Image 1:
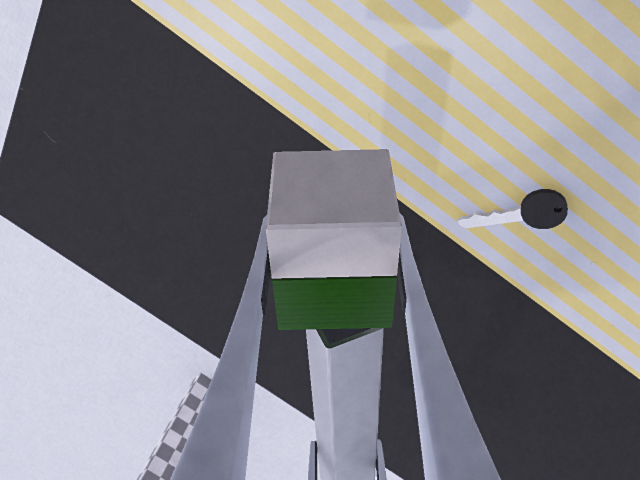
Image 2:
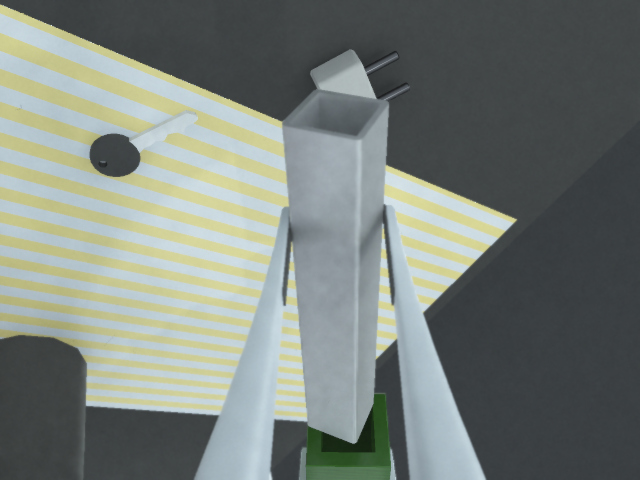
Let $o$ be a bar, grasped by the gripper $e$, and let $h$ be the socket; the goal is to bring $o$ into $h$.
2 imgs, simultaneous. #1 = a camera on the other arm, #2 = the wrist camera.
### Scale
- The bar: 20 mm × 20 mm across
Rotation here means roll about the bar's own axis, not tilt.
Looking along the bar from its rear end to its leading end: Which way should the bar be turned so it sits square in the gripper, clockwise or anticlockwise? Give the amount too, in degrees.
Anticlockwise, 22.9°
